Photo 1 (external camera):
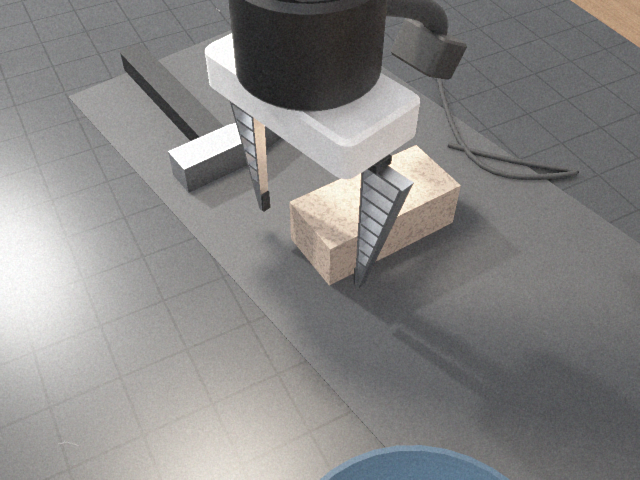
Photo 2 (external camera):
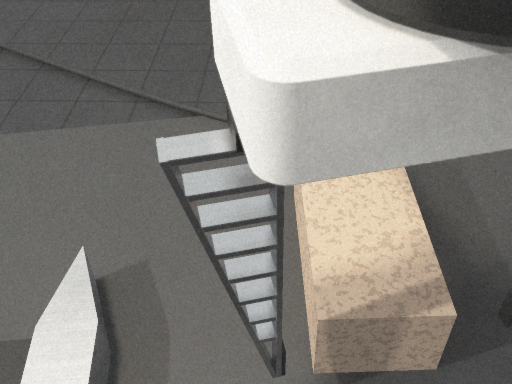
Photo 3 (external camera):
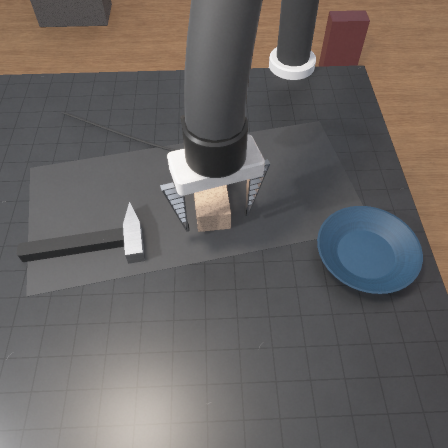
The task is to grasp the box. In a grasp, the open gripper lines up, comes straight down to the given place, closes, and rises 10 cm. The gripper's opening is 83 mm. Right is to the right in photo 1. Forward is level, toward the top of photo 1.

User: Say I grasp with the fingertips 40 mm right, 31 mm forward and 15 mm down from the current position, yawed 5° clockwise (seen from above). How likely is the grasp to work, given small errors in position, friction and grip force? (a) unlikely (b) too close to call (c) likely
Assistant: c
